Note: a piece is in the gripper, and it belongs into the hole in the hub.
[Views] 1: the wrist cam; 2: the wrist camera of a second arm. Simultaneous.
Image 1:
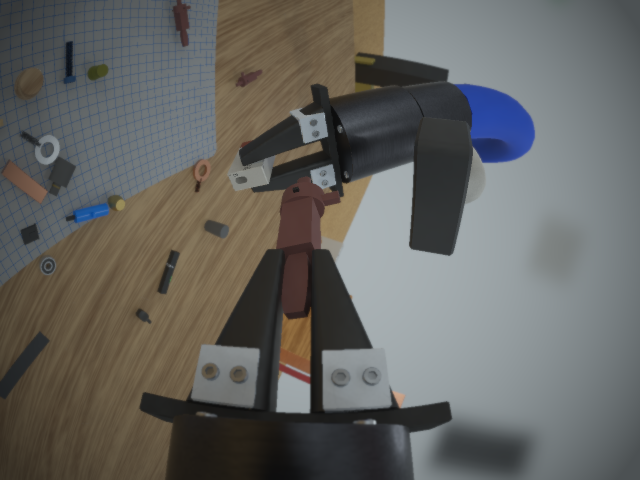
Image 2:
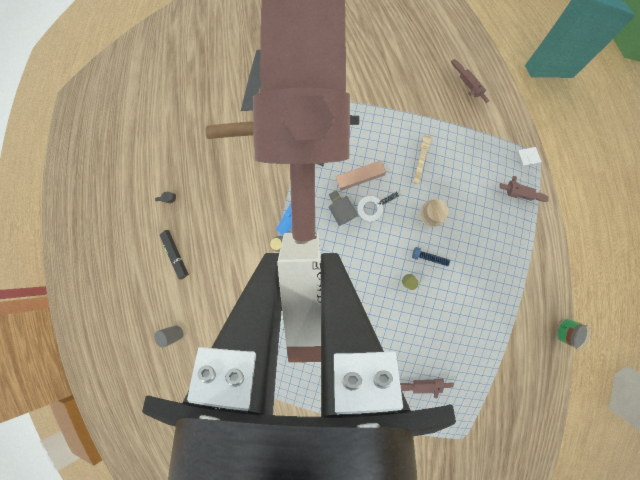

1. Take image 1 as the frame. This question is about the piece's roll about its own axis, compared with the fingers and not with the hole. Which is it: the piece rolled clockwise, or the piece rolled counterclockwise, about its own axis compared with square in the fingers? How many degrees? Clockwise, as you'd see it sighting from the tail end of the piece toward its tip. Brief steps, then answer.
Across its tip, its midline runs from [297, 182] to [310, 178]
Square in the fingers, that would run from [297, 180] to [311, 180]
So it's rolled about 16° counterclockwise
Answer: 16° counterclockwise

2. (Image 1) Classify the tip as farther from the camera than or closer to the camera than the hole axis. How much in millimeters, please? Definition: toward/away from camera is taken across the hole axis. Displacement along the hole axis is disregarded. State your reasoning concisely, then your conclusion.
Image 1: tip at [304, 180], hole at [241, 180]
Image 2: tip at [303, 234], hole at [301, 239]
Let g be the gap along the axis, d the offset away from image 1's camera, and s the offset to the right in image 1
s ≈ 36.8 mm
In image 1 it looks -12.1 mm out along the axis: 0.57 g + 0.81 d - 0.14 s = -12.1
In image 2 it looks 1.0 mm out along the axis: 0.92 g + 0.2 d - 0.34 s = 1.0
Solving: g = 19.5 mm, d = -22.3 mm
Answer: 22.3 mm closer

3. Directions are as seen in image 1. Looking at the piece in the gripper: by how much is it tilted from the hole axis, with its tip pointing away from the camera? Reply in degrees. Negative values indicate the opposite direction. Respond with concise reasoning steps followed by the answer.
Tip at [304, 180]
50 mm back along its center line: [299, 245]
If it were straight, that would be at [301, 245]
The difference has a component of 0.4 px closer to the camera
At about 1.72 px/mm, that's 0.4 / 1.72 = 0.2 mm
Its tail end leans asin(0.2 / 50) = 0° that way
Answer: 0

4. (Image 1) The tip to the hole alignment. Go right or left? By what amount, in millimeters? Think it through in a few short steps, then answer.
Tip at [304, 180], hole at [241, 180]
Gap along the axis ≈ 19.7 mm
Pushed straight in, it lands at [305, 163]
Its miss has a component of 58.4 px right
Scale that way ≈ 1.59 px/mm
Offset = 58.4 / 1.59 = 36.7 mm
Answer: 36.7 mm left

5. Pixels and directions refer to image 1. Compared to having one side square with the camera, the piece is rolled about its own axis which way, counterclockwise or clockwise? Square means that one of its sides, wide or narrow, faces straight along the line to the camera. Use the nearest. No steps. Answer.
Counterclockwise

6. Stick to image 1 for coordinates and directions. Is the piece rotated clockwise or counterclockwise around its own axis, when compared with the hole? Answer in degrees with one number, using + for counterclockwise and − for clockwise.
5
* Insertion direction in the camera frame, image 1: [-0.02, -0.70, 0.71]
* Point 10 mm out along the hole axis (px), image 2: [300, 214]
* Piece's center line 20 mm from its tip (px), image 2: [301, 135]
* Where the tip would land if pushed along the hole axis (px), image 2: [306, 310]
